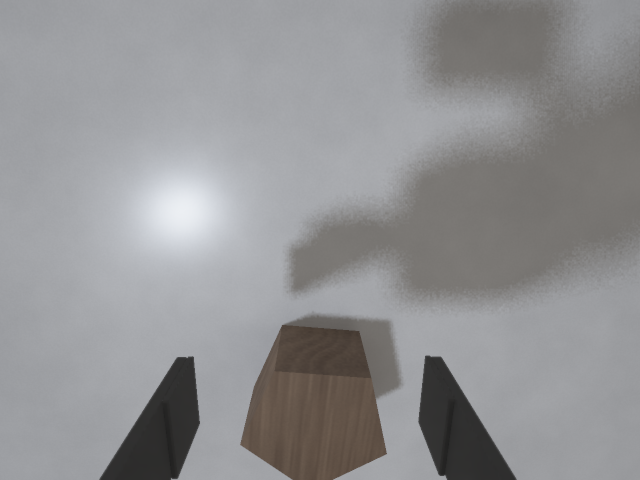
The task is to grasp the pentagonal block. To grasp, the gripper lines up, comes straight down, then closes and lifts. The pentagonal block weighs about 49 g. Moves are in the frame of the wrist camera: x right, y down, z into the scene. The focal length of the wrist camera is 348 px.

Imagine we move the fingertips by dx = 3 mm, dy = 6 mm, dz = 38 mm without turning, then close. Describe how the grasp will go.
It's held firmly, and lifts cleanly.

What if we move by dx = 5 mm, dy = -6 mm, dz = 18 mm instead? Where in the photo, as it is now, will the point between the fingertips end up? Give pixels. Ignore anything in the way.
(327, 348)

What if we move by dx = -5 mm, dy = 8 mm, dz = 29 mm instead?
(299, 379)

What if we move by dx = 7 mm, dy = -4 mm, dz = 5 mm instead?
(334, 370)

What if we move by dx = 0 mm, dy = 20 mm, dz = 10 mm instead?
(311, 440)

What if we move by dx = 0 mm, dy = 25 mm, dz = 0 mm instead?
(310, 477)

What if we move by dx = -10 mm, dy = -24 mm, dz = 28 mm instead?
(283, 289)

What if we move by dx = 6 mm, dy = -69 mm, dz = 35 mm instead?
(327, 169)

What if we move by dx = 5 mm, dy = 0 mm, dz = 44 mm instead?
(325, 343)
